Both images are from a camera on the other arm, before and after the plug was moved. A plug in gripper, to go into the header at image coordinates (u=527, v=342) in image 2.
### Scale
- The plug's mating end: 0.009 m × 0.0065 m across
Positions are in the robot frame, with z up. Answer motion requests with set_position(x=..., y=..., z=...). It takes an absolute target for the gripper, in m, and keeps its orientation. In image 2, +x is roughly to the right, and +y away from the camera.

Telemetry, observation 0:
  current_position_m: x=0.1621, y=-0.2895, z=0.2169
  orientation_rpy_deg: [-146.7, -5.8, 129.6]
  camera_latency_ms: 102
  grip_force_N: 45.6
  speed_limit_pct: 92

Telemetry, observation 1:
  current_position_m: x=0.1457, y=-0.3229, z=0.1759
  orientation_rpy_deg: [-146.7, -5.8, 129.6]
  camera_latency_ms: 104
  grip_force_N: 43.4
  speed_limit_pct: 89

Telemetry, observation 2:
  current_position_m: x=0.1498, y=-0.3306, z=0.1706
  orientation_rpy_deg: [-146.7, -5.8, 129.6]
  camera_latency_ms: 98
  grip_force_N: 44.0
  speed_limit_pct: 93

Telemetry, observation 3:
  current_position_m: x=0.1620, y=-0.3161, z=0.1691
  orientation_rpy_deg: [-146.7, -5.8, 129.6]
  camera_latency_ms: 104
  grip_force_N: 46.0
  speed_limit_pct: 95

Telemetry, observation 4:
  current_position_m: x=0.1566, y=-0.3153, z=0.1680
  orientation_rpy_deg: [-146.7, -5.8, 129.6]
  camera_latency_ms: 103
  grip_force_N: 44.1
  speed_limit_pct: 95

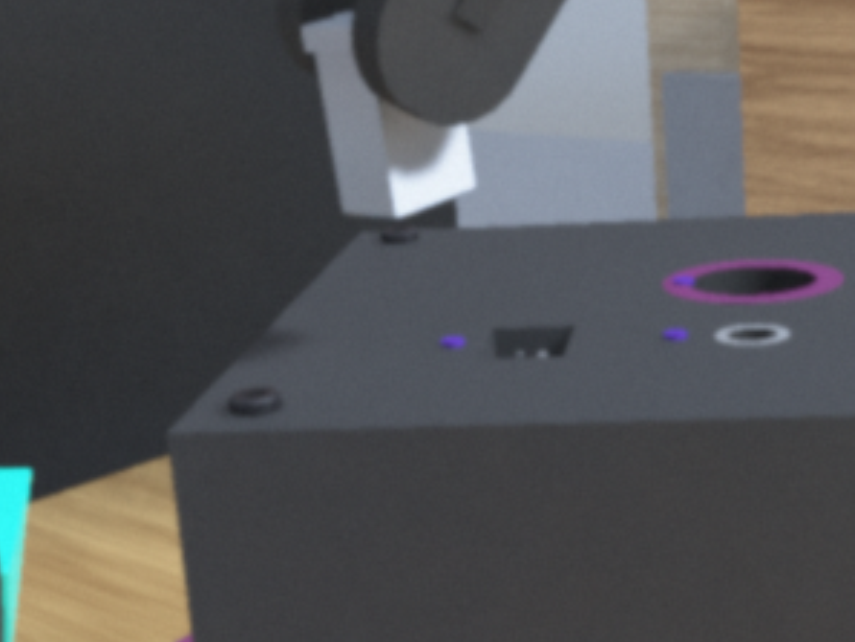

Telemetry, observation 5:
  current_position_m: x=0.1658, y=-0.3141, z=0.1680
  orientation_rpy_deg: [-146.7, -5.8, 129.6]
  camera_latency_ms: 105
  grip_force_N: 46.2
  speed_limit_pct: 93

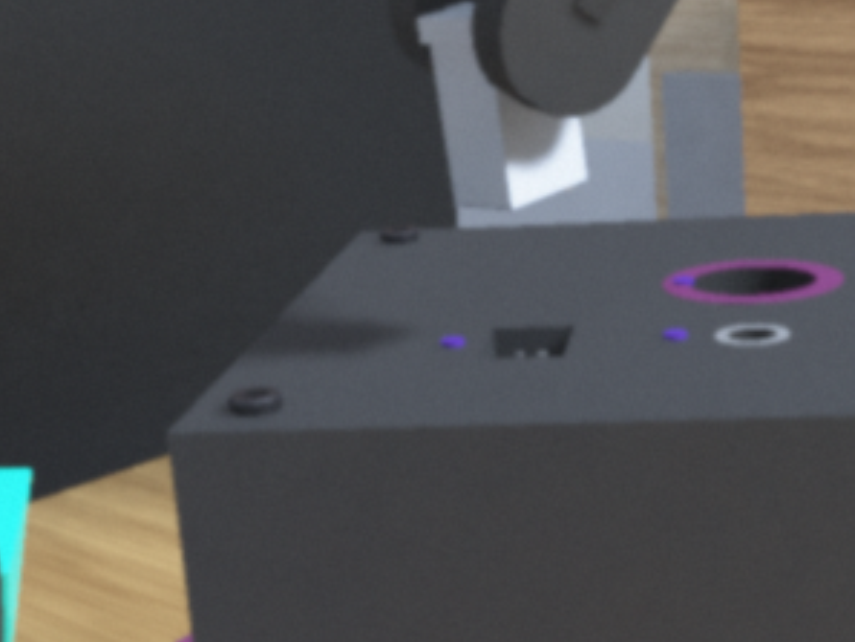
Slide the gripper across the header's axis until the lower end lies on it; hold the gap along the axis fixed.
set_position(x=0.1652, y=-0.3126, z=0.1680)
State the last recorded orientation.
[-146.7, -5.8, 129.6]
